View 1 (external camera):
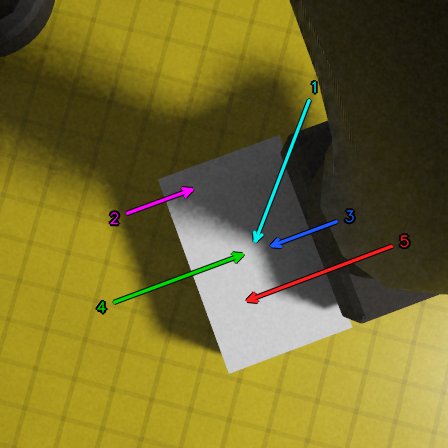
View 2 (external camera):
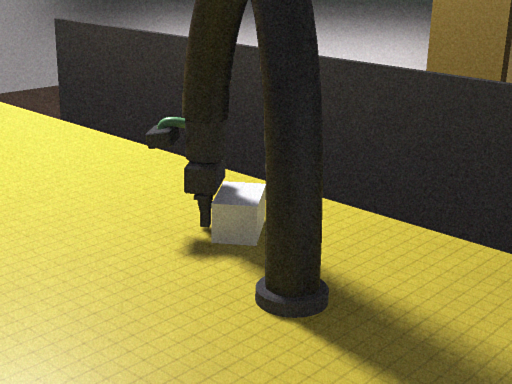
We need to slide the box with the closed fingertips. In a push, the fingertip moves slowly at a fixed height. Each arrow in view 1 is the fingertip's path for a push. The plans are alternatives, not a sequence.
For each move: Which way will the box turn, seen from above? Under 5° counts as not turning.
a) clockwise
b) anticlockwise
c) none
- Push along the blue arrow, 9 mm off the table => c
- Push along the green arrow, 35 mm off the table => c
